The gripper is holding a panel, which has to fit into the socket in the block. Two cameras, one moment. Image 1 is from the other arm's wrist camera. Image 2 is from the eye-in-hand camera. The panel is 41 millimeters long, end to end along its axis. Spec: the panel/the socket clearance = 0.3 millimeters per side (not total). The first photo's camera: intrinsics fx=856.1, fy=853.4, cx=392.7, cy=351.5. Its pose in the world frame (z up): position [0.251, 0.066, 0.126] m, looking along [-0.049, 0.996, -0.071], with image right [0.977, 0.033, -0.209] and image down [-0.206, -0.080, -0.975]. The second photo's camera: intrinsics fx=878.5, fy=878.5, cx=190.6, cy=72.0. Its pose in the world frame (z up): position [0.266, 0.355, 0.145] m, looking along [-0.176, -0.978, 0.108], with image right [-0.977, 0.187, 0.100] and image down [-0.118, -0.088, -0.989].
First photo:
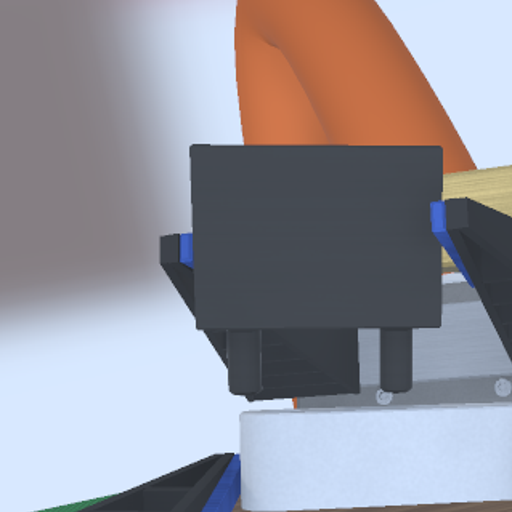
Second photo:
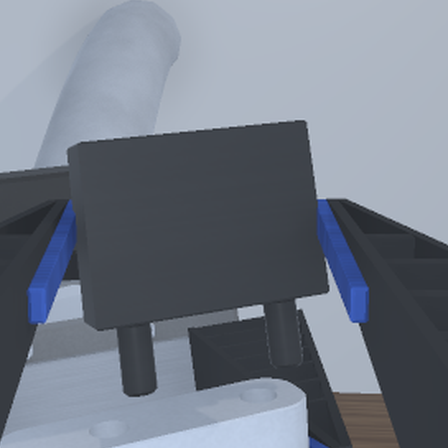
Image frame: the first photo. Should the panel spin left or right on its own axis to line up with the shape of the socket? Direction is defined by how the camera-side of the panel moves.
Right

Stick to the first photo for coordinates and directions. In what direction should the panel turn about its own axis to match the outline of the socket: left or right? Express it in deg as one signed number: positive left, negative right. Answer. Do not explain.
-5

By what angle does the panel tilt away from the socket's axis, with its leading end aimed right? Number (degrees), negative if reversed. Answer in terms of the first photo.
-1

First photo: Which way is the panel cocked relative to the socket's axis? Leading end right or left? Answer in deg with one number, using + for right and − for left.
-1

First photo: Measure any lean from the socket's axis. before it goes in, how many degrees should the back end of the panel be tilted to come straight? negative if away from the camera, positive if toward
-9°

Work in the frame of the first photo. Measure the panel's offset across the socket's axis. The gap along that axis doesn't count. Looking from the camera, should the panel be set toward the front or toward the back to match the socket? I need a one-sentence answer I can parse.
It should be set toward the back.

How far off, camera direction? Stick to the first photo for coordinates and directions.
3 mm too close to the camera.

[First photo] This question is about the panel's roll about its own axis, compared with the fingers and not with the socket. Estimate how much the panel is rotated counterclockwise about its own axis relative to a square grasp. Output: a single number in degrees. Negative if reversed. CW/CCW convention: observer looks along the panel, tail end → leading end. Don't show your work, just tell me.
+17
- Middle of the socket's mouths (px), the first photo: [358, 408]
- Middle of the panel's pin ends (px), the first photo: [321, 392]
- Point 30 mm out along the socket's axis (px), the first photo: [354, 237]
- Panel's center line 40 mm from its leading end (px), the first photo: [317, 152]
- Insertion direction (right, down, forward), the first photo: [0.02, 1.00, -0.02]
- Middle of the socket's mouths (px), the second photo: [186, 411]
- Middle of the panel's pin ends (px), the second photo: [216, 379]
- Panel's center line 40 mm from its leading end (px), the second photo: [187, 137]
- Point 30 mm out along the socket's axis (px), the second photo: [174, 224]
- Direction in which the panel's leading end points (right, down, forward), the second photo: [0.12, 0.98, -0.13]
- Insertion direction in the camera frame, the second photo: [0.06, 1.00, 0.02]
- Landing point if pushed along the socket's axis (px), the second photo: [217, 398]
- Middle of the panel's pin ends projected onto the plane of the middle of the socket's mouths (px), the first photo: [321, 410]

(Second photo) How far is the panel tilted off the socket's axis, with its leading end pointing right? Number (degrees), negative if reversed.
+3

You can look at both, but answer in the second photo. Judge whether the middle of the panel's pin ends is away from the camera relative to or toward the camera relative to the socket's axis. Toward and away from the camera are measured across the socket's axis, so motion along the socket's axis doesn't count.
Away

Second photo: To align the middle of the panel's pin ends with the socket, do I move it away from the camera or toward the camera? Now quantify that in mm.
Toward, 5 mm

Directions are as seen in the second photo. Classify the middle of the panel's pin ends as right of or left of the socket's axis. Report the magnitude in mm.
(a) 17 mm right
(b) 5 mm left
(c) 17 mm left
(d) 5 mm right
d

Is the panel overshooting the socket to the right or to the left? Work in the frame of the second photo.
right
